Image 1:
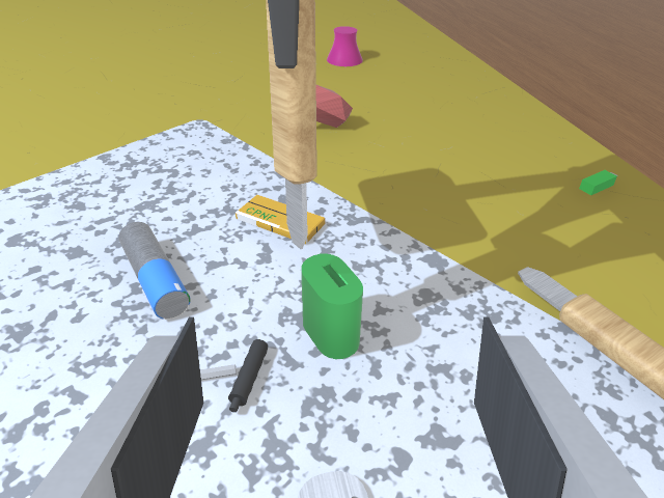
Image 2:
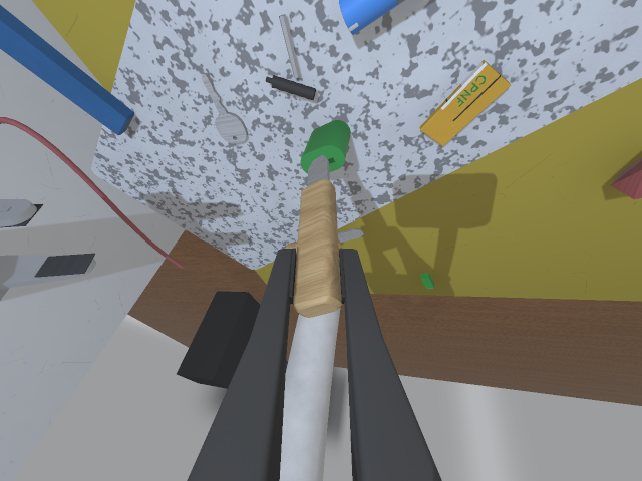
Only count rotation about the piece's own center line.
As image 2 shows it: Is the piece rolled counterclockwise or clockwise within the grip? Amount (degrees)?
counterclockwise, 32 degrees
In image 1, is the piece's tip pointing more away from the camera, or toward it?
away
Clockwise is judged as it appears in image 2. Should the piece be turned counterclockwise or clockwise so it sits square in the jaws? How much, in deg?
clockwise, 32 degrees
